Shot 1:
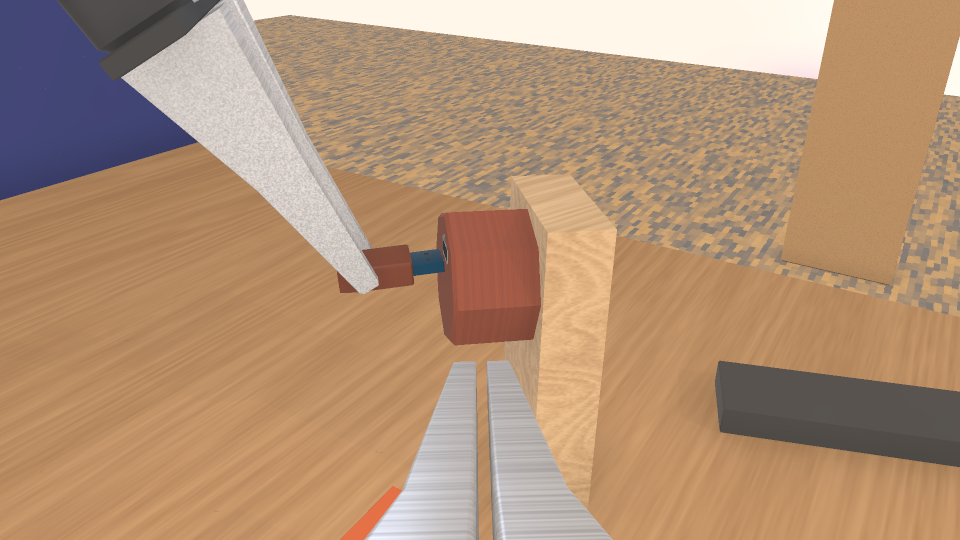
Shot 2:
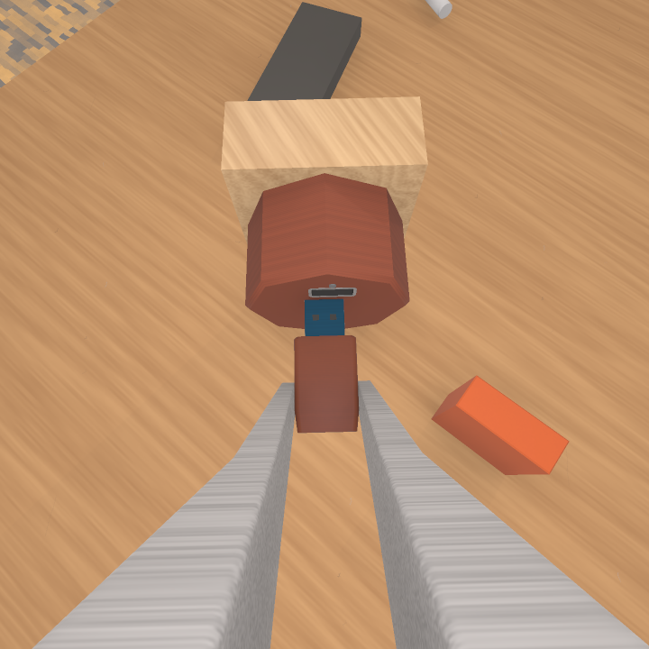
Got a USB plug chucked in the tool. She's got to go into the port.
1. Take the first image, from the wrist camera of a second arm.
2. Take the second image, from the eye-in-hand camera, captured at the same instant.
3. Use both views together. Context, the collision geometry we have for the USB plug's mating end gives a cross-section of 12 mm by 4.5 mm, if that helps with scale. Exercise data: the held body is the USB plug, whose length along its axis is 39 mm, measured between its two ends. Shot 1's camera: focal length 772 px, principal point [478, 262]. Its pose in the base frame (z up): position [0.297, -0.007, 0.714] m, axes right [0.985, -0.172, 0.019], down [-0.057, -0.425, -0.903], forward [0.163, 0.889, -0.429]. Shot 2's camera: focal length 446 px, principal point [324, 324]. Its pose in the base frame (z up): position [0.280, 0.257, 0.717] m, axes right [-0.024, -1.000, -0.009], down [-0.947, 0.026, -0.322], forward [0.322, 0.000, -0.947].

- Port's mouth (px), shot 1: [444, 249]
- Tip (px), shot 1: [442, 260]
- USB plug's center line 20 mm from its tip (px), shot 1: [390, 266]
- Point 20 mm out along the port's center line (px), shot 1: [391, 252]
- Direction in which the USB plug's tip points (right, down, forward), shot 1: [0.98, -0.13, 0.13]
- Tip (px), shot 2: [324, 301]
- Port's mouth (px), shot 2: [332, 292]
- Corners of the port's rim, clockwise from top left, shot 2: [311, 289], [353, 288], [352, 295], [311, 296]
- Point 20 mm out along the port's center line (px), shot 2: [334, 357]
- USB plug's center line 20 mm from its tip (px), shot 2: [325, 365]
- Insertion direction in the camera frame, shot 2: [-0.02, -0.95, 0.32]
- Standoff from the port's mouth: 1 mm
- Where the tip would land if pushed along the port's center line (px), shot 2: [324, 299]
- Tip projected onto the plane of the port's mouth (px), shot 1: [443, 260]

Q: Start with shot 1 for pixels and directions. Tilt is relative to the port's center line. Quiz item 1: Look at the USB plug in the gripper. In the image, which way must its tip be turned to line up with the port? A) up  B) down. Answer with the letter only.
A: B

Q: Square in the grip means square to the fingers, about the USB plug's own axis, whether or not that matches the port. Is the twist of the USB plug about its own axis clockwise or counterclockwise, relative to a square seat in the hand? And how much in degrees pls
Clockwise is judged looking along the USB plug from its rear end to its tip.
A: 0 deg

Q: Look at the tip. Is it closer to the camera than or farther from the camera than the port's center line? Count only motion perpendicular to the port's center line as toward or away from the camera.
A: Farther

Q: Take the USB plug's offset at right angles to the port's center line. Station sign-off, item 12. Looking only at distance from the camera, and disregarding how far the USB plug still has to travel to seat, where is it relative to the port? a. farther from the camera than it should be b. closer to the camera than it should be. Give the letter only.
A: a

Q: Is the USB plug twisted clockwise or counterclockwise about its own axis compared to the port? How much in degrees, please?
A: 0 deg

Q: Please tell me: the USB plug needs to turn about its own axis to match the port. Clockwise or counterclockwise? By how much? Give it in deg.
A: 0 deg

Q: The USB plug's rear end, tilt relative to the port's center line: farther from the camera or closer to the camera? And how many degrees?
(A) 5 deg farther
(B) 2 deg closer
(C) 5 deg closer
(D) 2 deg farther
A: D

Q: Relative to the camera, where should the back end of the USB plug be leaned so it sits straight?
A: Toward the camera

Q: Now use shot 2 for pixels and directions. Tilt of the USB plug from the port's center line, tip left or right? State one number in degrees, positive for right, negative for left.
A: 0

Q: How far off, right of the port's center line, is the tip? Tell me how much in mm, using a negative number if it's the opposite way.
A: -3

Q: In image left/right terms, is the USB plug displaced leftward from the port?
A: Yes

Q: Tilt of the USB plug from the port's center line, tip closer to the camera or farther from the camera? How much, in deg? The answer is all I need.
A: 5 deg closer

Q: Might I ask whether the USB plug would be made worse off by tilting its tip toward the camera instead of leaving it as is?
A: Yes

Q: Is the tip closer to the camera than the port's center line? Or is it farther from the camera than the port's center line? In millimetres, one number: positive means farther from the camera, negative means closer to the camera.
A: 6

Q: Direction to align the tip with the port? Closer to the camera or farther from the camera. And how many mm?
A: 6 mm closer
